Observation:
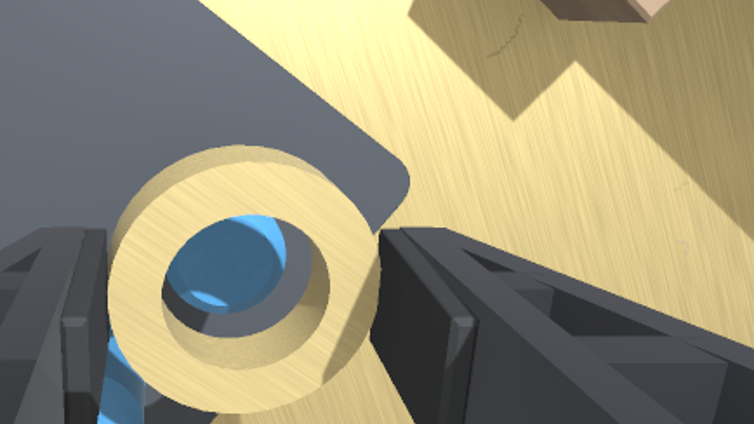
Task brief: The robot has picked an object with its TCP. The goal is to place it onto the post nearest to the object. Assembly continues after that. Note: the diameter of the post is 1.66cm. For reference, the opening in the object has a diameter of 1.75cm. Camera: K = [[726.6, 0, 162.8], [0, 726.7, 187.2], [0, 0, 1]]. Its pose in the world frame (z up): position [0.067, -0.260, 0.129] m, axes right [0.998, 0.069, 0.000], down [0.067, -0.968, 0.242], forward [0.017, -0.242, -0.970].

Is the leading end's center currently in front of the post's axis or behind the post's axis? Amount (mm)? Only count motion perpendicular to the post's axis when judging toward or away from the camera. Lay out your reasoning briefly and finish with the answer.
Leading end at (234, 268), post at (225, 261)
Gap along the axis ≈ 14.7 mm
Pushed straight on, it lands at (224, 229)
Its miss has a component of 32.3 px toward the viewer
Scale that way ≈ 7.22 px/mm
Offset = 32.3 / 7.22 = 4.5 mm
Answer: 4.5 mm in front
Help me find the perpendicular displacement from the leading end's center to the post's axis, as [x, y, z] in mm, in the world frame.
[0.6, -4.5, 0.0]
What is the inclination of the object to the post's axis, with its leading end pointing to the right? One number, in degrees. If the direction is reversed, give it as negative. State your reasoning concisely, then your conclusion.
Leading end at (234, 268)
10 mm back along its center line: (253, 310)
If it were straight, that would be at (244, 304)
The difference has a component of 7.0 px to the right
At about 10.24 px/mm, that's 7.0 / 10.24 = 0.7 mm
Its tail end leans asin(0.7 / 10) = 4° that way, so its leading end points to the left
Answer: -4
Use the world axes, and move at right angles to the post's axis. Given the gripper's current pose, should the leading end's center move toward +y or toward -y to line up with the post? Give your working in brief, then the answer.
Move to the right ≈ -0.9 mm, along [0.95, 0.32, 0.00]
Move away from the viewer ≈ 4.5 mm, along [0.32, -0.95, 0.00]
y: -0.9 × 0.32 + 4.5 × -0.95 = -4.6 mm
Answer: -y
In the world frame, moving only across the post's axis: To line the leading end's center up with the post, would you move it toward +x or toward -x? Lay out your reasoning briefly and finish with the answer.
Move to the right ≈ -0.9 mm, along [0.95, 0.32, 0.00]
Move away from the viewer ≈ 4.5 mm, along [0.32, -0.95, 0.00]
x: -0.9 × 0.95 + 4.5 × 0.32 = 0.6 mm
Answer: +x
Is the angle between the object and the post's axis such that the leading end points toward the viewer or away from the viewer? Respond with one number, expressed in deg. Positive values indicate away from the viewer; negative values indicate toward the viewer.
-5
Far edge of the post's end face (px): (236, 304)
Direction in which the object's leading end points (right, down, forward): [-0.09, -0.31, 0.95]
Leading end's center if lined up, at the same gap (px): (236, 306)
